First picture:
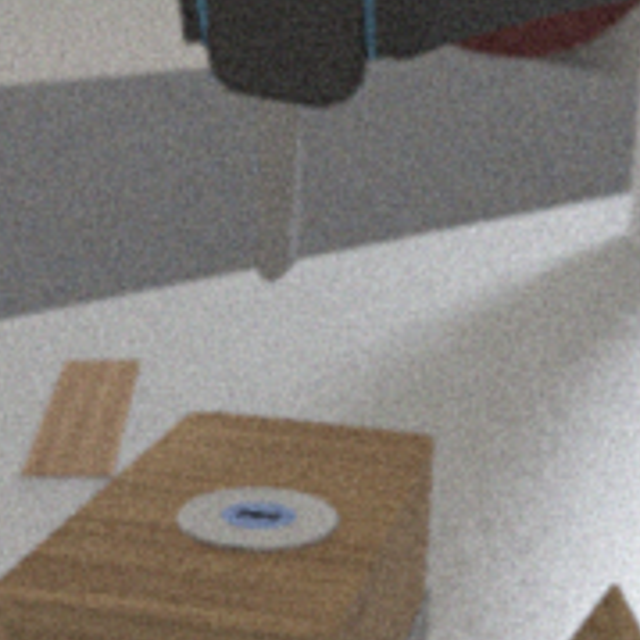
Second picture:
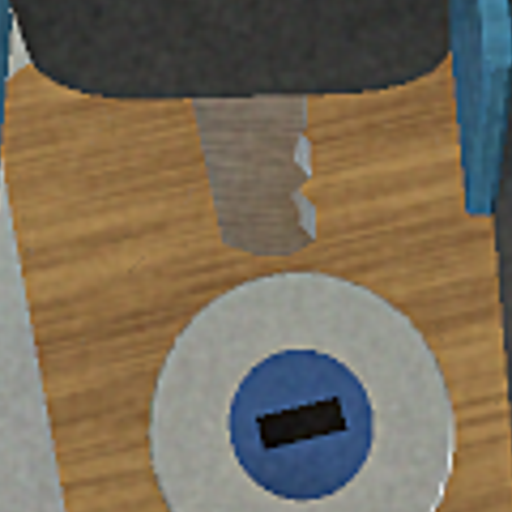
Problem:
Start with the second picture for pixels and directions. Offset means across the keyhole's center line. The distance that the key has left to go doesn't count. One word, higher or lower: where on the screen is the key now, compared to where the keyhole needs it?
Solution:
higher
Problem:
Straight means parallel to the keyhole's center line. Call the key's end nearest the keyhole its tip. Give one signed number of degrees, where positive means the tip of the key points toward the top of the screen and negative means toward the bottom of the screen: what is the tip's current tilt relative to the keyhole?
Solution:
-3.9
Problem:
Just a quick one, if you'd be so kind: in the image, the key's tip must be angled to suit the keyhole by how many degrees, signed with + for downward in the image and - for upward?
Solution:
-3.9°
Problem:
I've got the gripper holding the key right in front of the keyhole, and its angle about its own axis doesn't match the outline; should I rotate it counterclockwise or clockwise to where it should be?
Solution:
Rotate it 13.3° counterclockwise.
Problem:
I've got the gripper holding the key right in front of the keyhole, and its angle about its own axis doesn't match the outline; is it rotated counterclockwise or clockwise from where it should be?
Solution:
It's rotated 13.3° clockwise from where it should be.
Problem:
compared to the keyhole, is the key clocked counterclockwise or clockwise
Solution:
clockwise
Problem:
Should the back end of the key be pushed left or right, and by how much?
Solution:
Right, 3.9°
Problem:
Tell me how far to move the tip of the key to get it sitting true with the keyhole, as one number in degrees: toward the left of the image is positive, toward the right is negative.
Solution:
3.9°
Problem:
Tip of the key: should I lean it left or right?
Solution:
Left.
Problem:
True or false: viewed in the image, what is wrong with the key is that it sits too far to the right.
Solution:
False
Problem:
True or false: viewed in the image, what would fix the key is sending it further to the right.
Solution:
True
